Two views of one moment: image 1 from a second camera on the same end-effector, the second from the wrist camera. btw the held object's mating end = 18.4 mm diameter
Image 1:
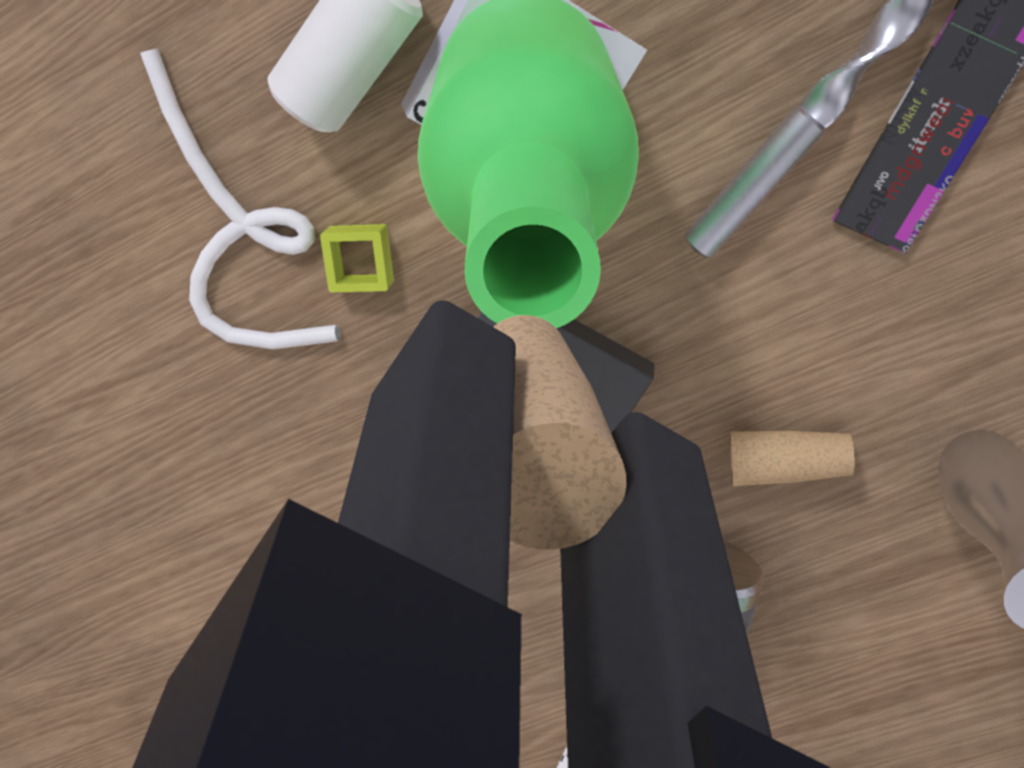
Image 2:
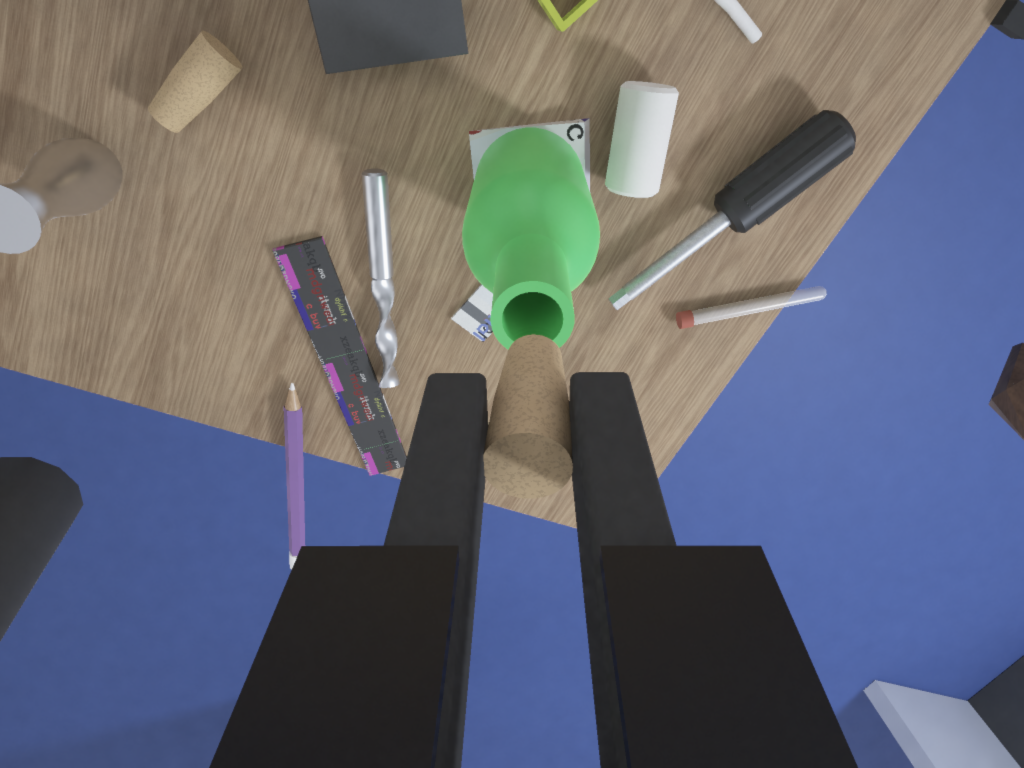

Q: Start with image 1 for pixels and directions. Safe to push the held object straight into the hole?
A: Not yet. Swing the held object's rear end 5 degrees to the left and 2 degrees further from the camera, pivoting on its tip. Move the held object 2.1 mm to the right and 2.7 mm nearer to the camera. Then guide it straight in.
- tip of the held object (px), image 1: (522,355)
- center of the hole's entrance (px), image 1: (532,271)
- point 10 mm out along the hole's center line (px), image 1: (533,292)
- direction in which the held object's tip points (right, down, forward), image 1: [-0.09, -0.45, 0.89]
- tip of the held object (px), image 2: (534,357)
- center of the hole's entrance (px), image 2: (532,320)
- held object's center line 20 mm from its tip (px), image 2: (531,405)
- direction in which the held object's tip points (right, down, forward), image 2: [0.07, -0.60, 0.80]
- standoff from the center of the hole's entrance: 29.3 mm
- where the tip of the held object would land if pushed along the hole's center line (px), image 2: (533,309)
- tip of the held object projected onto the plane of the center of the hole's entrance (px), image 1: (521,284)
